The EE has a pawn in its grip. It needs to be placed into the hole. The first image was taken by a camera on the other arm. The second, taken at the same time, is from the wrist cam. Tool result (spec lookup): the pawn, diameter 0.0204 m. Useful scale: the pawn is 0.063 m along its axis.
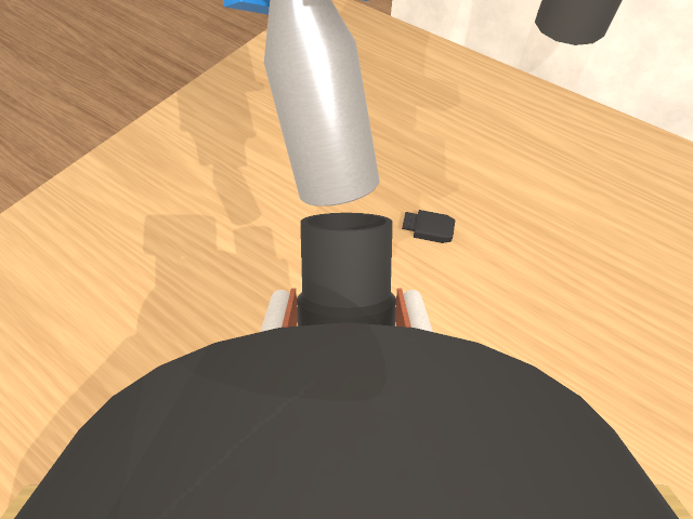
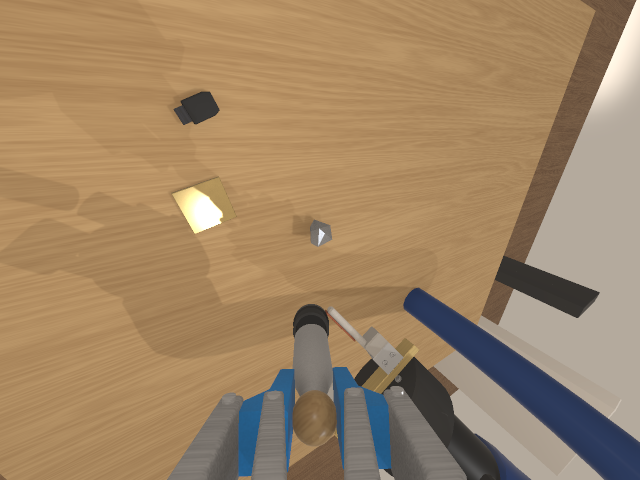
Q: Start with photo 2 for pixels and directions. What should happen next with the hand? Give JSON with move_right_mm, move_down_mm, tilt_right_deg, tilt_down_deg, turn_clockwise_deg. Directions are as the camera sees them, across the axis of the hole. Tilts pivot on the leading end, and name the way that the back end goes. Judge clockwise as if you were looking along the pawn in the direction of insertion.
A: {"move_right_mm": 0.0, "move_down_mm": -2.4, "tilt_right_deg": -2, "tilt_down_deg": -18, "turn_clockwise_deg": 0}
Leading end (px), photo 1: (339, 189)
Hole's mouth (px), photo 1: (346, 220)
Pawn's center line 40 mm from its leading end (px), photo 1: (301, 12)
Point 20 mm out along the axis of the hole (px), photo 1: (346, 141)
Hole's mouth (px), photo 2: (311, 331)
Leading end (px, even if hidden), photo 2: (311, 338)
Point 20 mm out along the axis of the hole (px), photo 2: (310, 339)
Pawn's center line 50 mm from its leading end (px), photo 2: (314, 408)
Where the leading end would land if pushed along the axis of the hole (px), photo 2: (311, 334)
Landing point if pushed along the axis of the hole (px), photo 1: (339, 222)
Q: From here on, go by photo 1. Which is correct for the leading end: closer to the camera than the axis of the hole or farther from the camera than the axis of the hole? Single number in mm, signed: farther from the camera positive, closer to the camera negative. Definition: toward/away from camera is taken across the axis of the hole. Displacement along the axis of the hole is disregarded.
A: -1.7
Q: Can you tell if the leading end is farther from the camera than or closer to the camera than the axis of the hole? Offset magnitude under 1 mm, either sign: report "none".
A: Closer
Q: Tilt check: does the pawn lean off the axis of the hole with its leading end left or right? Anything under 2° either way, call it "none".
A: Right
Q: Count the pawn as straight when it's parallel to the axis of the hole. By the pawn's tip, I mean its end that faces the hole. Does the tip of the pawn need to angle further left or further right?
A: Further left
